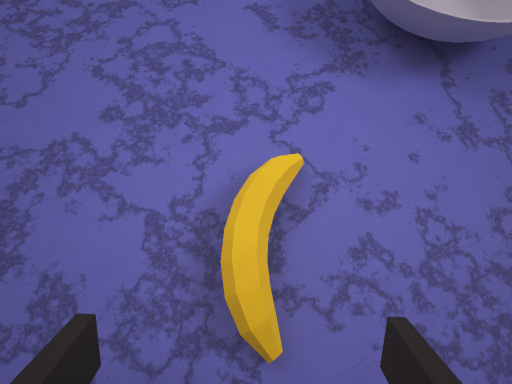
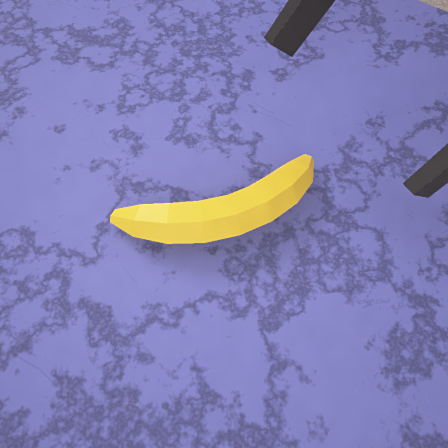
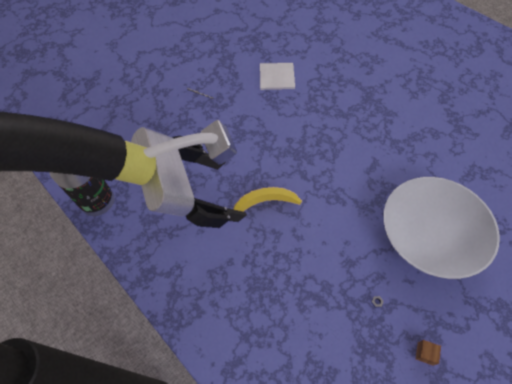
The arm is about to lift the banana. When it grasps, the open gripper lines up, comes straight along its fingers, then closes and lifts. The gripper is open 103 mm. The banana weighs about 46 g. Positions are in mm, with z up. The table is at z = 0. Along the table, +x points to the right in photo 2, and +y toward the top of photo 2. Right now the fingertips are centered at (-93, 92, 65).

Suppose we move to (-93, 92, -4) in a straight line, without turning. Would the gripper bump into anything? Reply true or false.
true
